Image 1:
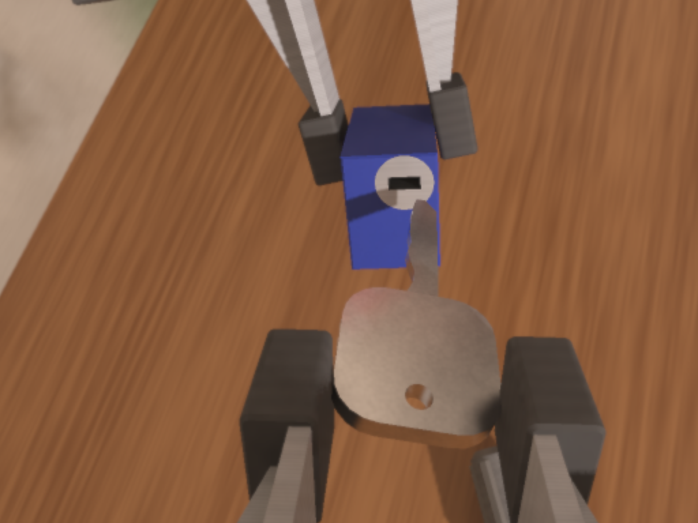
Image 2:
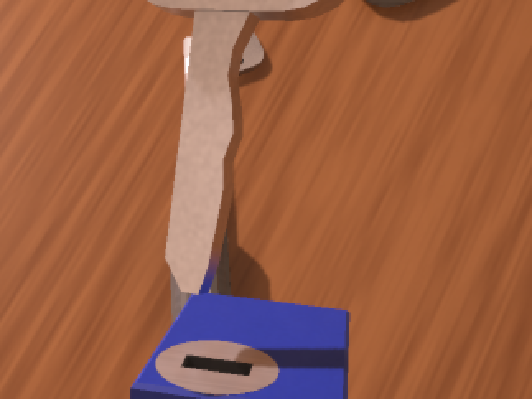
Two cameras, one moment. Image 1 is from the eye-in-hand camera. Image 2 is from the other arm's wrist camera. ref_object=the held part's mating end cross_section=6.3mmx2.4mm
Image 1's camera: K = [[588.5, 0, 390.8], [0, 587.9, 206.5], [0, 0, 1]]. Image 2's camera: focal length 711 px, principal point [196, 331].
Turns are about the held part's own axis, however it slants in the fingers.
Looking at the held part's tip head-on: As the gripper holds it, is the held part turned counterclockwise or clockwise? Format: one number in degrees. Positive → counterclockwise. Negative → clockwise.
11

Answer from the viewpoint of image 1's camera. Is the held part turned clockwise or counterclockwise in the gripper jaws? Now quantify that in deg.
Clockwise, 11 degrees
